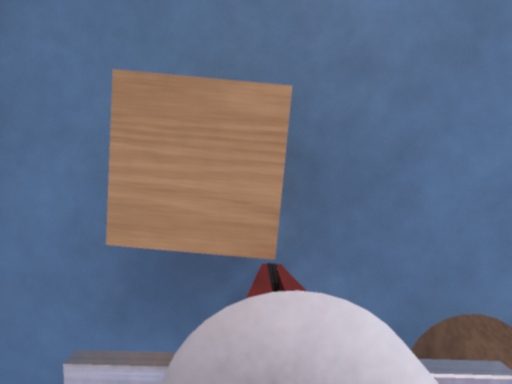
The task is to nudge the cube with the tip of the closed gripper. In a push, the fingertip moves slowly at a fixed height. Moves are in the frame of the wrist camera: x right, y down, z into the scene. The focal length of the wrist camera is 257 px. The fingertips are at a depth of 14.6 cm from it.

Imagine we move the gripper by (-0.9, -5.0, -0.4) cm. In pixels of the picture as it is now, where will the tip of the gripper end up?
(255, 184)

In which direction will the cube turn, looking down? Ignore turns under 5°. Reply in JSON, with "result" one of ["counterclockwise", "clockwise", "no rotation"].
{"result": "counterclockwise"}
